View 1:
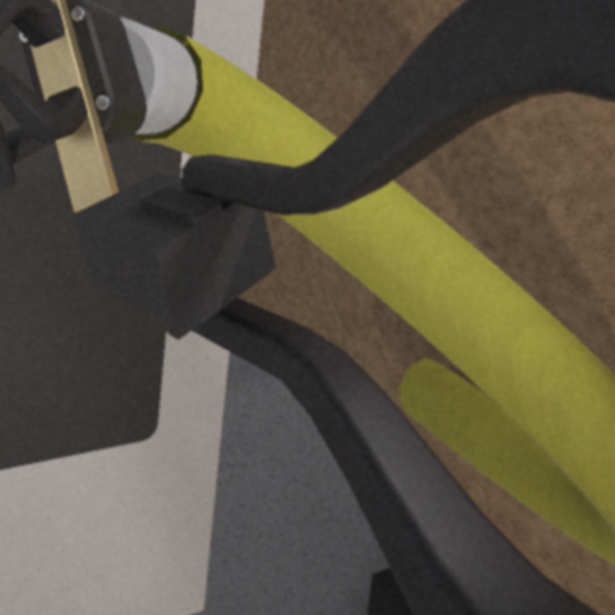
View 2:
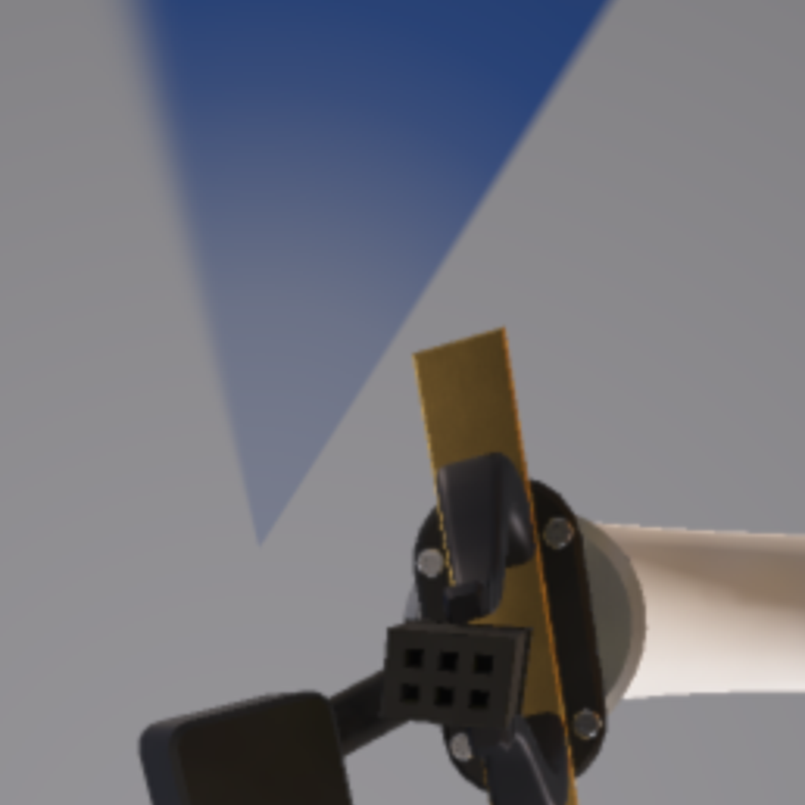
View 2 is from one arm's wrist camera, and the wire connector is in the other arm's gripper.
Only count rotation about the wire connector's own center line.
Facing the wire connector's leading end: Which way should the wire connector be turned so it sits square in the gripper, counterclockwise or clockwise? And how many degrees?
16° counterclockwise
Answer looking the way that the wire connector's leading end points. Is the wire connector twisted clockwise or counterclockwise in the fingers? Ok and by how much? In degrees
16° counterclockwise
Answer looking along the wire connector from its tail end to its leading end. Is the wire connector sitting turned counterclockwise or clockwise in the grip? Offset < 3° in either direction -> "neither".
Counterclockwise
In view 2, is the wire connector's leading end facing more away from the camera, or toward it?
Toward
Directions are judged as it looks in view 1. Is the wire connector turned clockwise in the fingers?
No
